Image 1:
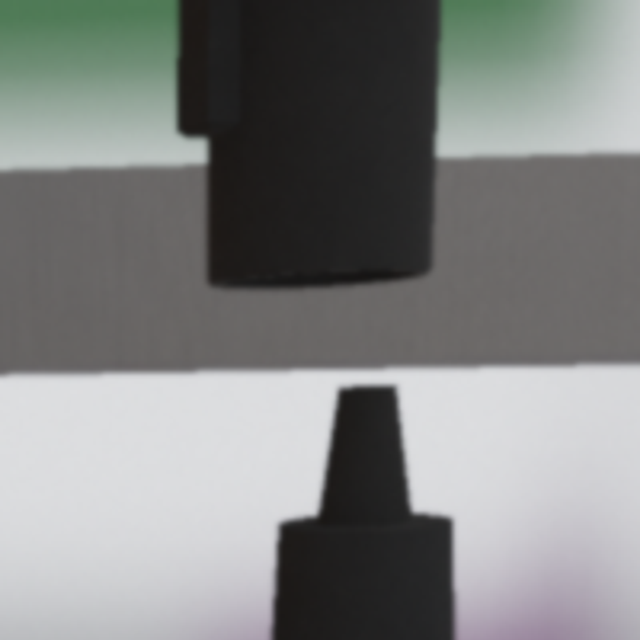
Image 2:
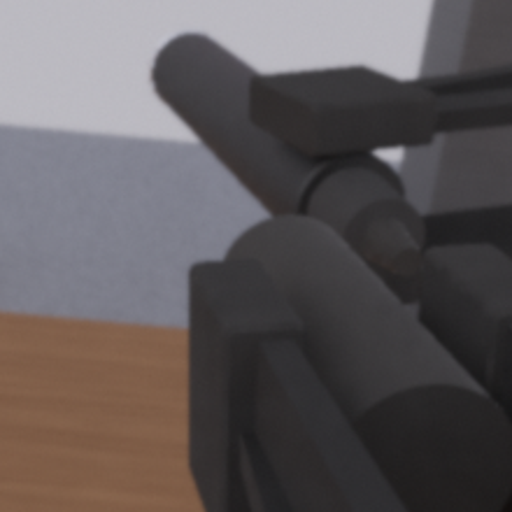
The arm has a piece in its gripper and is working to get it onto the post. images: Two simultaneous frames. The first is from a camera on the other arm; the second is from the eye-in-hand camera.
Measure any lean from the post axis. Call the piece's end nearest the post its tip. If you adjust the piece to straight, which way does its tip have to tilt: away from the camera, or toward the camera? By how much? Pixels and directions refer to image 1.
Away from the camera, 4 degrees
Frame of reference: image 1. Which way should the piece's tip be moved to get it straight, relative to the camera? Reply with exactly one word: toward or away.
away
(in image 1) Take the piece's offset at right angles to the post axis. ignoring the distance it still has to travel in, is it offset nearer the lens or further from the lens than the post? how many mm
further from the lens, 18.6 mm
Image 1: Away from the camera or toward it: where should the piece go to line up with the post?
Toward it
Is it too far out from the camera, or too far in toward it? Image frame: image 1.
Too far out from the camera, 18.6 mm.
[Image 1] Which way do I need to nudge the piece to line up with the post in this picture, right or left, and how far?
Right, 3.6 mm
